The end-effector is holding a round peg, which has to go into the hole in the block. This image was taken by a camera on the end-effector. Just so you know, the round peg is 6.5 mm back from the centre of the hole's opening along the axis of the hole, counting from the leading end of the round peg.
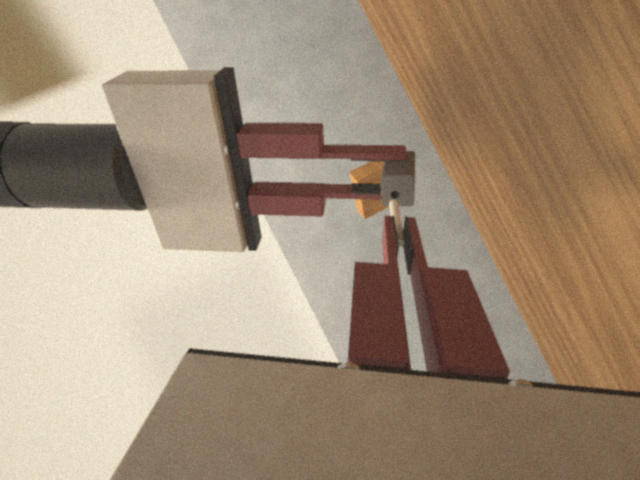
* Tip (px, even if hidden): [393, 203]
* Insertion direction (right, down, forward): [0.21, -0.62, 0.76]
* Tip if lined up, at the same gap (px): [394, 201]
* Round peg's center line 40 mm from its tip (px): [398, 239]
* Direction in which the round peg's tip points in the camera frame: [0.10, -0.46, 0.88]
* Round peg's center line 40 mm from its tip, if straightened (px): [386, 254]

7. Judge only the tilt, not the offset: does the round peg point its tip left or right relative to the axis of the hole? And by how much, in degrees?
Left, 6°

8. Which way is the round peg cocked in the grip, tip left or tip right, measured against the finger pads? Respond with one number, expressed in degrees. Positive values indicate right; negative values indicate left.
0
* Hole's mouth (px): [395, 194]

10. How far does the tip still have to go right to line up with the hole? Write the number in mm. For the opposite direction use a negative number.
0.1
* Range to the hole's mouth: 20.3 cm

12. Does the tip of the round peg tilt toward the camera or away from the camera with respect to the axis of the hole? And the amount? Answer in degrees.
Away, 12°

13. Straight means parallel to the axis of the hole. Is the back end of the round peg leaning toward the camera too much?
Yes
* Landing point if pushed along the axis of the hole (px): [394, 196]
